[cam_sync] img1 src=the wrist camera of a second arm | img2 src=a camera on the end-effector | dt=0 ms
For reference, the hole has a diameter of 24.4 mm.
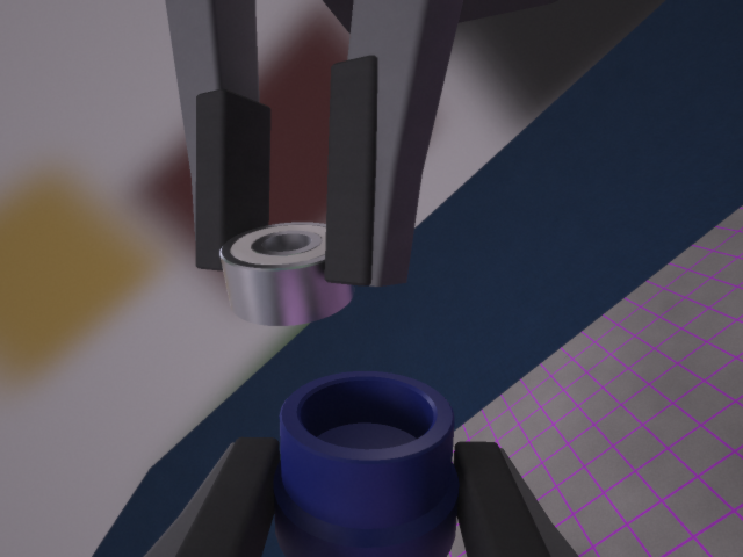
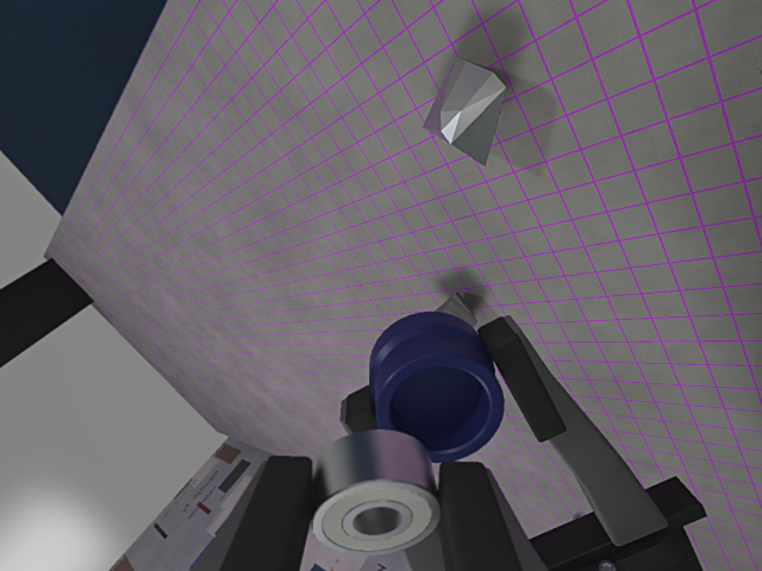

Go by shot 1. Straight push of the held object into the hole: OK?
Not yet. Swing the held object's rear end 4° to the right and 13° away from the viewer, pivoting on its leading end. Shift the held object 13.7 mm to the right and 9.9 mm toward the viewer. Then guide it straight in.
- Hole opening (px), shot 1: (367, 407)
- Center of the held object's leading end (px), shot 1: (293, 293)
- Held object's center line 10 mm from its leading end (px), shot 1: (287, 245)
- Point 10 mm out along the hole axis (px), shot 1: (367, 356)
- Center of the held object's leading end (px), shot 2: (372, 469)
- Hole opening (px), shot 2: (440, 411)
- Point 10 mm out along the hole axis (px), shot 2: (447, 438)
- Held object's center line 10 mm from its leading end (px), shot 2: (377, 518)
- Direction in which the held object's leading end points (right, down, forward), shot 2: [-0.10, -0.52, 0.85]
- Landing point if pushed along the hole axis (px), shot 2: (371, 412)
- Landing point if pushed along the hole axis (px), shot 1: (295, 384)

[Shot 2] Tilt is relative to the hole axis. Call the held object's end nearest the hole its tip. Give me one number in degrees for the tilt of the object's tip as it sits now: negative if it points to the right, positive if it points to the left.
+2°

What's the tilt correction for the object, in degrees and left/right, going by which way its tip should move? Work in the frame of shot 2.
2° right

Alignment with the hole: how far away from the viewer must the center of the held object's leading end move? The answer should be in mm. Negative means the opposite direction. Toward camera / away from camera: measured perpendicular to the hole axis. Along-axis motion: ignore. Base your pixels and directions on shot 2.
2.5

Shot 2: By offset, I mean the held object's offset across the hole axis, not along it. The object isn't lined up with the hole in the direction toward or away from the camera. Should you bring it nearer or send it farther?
Farther
